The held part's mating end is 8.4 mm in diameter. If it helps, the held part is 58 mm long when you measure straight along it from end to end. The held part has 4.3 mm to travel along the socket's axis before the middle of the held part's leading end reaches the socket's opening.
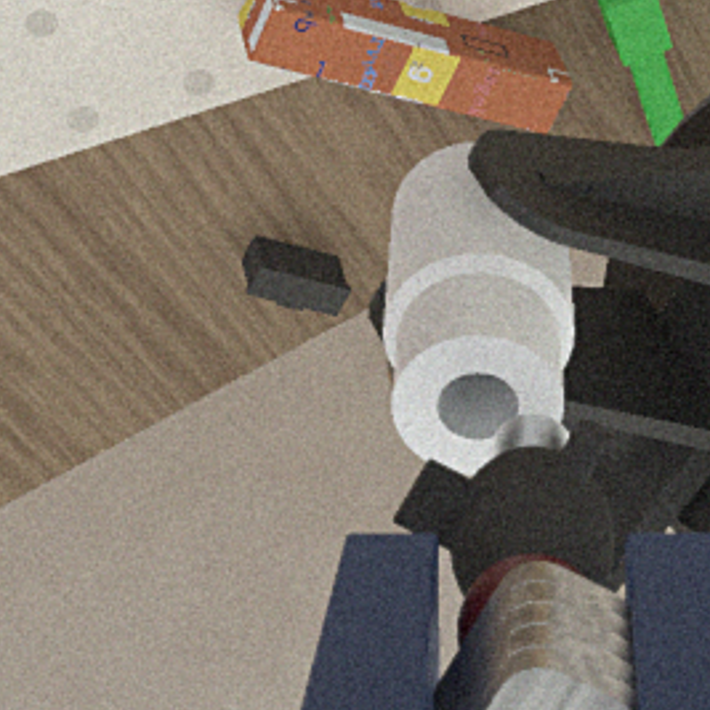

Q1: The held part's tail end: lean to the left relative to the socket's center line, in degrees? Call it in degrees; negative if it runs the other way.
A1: 1
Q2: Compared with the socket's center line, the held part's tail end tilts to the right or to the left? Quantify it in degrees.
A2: 1 degree left
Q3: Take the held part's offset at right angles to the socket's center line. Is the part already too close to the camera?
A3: No
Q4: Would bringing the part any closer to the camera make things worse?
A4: No
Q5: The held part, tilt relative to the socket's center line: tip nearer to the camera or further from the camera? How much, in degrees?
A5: 12 degrees further
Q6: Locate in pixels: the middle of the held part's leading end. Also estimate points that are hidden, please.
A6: [532, 441]
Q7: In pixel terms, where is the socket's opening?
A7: [477, 406]
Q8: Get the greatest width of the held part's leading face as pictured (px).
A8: 60
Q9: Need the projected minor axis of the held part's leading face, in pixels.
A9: 54
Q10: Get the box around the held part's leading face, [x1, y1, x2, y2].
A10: [502, 414, 561, 468]
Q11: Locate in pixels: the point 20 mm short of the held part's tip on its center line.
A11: [532, 533]
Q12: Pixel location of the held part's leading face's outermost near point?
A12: [532, 414]
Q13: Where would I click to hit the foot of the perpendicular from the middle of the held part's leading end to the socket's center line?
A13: [477, 431]
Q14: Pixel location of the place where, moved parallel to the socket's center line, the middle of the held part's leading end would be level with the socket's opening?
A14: [531, 416]
